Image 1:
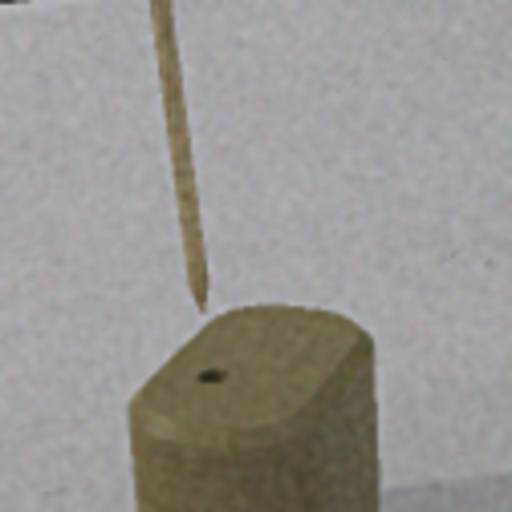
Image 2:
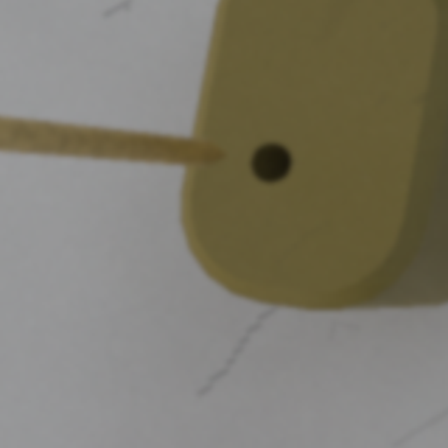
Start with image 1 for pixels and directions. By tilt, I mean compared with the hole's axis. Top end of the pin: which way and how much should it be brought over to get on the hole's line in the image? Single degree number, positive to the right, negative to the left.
3°
